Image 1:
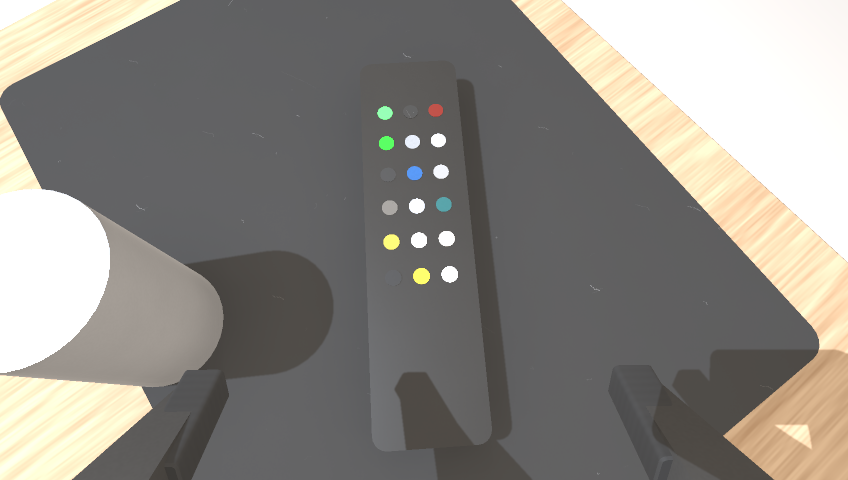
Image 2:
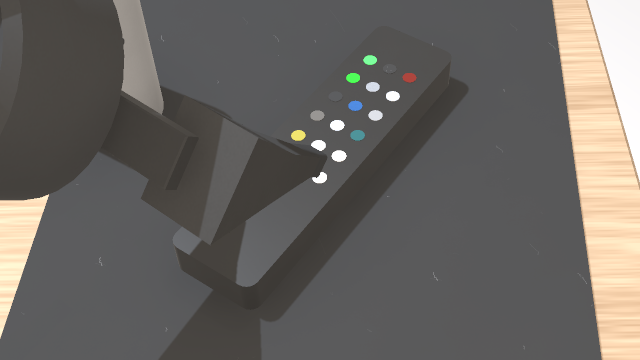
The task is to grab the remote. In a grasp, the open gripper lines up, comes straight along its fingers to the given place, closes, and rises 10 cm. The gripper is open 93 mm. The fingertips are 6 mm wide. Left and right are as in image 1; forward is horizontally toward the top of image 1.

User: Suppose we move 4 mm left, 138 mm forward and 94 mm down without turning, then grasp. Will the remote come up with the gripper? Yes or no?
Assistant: Yes
